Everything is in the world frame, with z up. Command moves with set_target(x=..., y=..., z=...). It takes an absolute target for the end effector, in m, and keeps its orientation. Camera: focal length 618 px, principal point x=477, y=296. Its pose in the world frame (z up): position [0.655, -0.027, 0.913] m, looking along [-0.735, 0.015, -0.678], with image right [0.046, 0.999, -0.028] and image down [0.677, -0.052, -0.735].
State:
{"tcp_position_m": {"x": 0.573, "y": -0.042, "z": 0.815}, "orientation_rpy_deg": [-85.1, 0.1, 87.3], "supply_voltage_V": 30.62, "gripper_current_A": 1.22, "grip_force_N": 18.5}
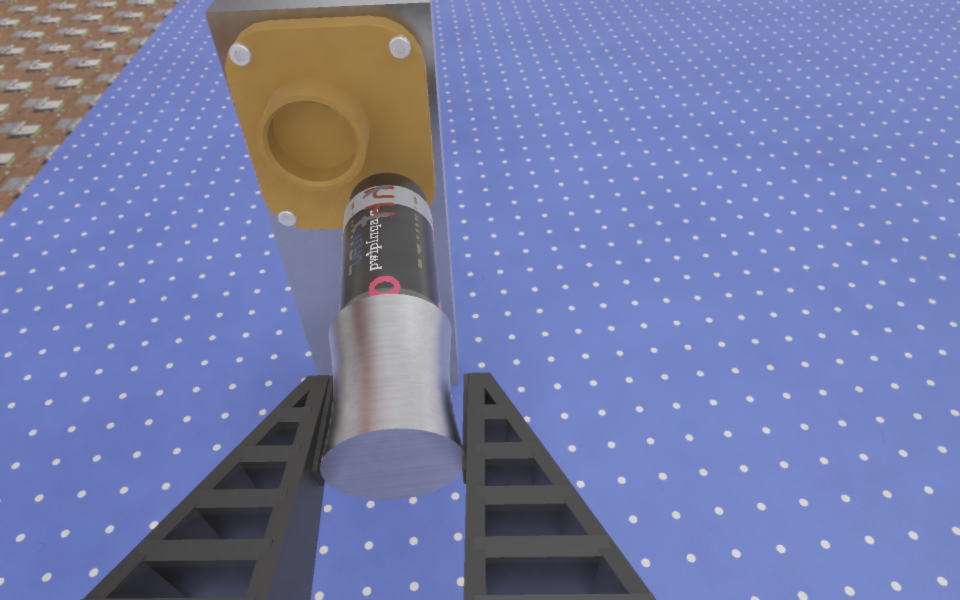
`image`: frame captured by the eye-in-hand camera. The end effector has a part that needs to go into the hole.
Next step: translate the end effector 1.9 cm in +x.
set_target(x=0.592, y=-0.042, z=0.815)
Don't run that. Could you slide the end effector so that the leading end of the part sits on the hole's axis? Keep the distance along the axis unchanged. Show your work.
Now at {"x": 0.573, "y": -0.042, "z": 0.815}
Move by {"x": 0.000, "y": -0.017, "z": 0.017}
x: 0.573 + 0.000 = 0.573
y: -0.042 - 0.017 = -0.059
z: 0.815 + 0.017 = 0.832
Answer: set_target(x=0.573, y=-0.059, z=0.832)
